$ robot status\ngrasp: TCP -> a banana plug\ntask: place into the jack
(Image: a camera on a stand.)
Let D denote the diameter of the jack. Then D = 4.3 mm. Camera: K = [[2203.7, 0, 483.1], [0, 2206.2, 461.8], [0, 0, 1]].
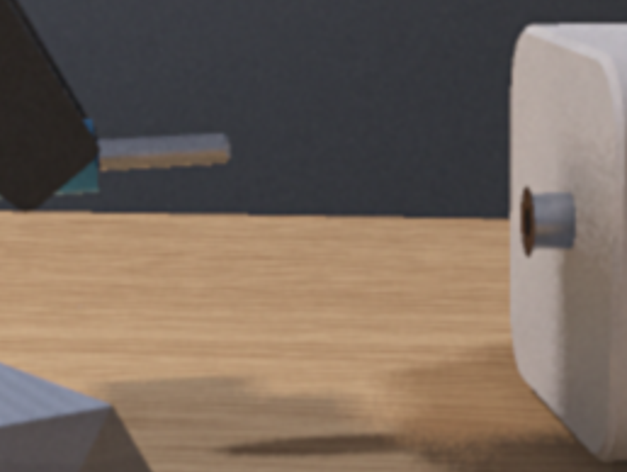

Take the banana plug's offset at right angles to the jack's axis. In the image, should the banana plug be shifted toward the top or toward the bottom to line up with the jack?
Toward the bottom
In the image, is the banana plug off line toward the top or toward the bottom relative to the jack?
Toward the top
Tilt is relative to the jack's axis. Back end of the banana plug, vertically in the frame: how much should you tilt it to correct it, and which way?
2°, up
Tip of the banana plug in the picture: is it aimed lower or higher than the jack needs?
higher
